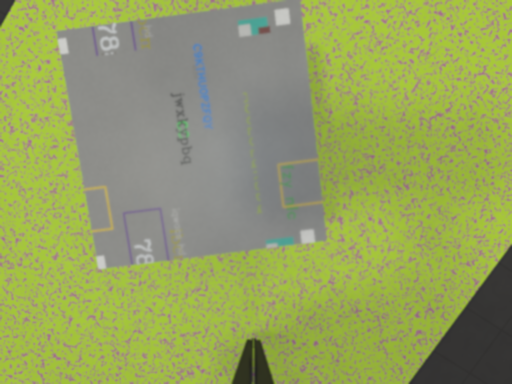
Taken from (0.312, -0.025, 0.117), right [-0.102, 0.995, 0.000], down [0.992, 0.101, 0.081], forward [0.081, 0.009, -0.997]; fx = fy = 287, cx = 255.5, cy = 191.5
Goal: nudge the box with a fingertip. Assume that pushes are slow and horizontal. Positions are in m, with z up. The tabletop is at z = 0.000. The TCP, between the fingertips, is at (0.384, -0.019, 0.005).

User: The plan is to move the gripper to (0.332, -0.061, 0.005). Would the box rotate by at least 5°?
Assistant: Yes.
